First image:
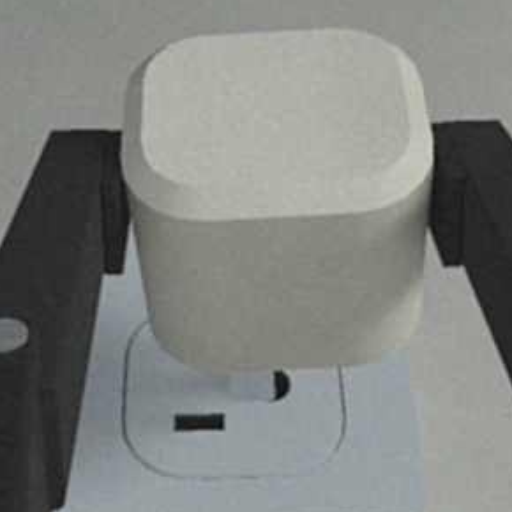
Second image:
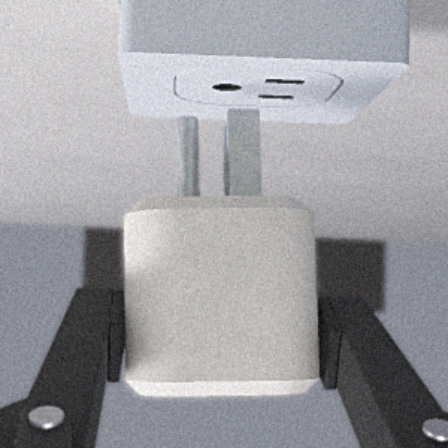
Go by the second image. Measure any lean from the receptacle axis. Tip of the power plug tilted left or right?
Left
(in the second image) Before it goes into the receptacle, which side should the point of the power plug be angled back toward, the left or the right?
It should be angled back toward the right.
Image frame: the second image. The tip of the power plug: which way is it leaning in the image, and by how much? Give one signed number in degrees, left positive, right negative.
3°
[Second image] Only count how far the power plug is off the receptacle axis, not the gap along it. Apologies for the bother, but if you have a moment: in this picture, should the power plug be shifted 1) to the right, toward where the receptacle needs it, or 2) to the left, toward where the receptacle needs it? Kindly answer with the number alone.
1
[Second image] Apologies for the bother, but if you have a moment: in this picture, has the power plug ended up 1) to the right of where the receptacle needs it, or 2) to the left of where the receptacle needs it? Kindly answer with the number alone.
2
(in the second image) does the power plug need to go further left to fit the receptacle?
no
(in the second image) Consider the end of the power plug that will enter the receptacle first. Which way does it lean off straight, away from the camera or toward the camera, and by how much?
Away from the camera, 3°
